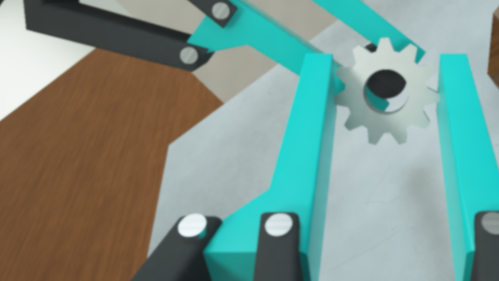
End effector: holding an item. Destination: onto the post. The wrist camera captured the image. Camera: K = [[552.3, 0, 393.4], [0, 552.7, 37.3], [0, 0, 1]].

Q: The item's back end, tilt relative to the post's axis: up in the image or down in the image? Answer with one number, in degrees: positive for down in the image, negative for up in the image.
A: -2
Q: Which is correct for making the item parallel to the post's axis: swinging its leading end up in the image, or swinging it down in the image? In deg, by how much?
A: 2 degrees up
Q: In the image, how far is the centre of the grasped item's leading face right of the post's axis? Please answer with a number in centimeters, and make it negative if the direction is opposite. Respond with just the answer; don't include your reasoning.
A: 0.0
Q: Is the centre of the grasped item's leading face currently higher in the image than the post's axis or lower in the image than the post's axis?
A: Lower
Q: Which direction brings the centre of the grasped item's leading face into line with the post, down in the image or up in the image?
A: Up
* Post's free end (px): (386, 78)
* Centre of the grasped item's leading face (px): (387, 89)
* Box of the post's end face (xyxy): [366, 57, 407, 98]
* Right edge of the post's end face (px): (407, 78)
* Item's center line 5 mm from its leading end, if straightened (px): (388, 91)
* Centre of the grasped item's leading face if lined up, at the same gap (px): (387, 79)
